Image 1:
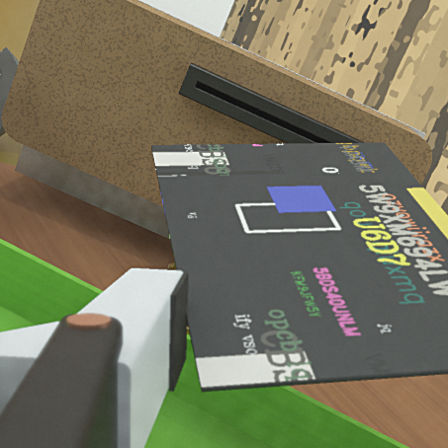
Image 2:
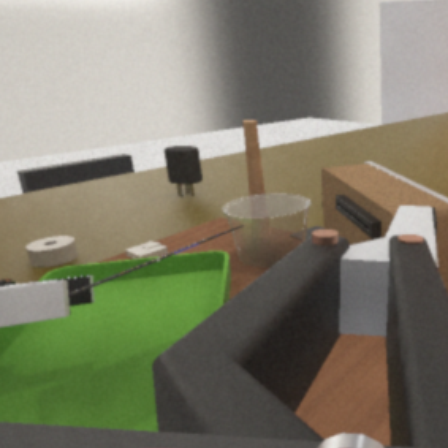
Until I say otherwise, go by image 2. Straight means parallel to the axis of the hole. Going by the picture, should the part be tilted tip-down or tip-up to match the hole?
tip-down

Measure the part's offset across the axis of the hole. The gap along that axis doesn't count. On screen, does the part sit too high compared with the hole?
Yes

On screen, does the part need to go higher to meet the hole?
No

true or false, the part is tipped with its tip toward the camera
false

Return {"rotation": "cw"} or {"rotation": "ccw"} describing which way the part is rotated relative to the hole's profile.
{"rotation": "ccw"}

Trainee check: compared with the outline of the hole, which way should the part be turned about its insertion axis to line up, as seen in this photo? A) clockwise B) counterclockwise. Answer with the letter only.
A

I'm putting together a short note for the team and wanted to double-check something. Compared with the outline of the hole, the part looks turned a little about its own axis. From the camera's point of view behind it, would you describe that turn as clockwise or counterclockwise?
Counterclockwise

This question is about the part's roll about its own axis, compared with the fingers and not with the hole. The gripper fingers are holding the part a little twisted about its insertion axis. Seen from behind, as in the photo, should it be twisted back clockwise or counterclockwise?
Counterclockwise

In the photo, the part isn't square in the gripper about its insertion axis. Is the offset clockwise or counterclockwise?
Clockwise

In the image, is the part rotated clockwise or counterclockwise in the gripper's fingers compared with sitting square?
clockwise

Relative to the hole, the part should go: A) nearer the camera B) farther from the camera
B
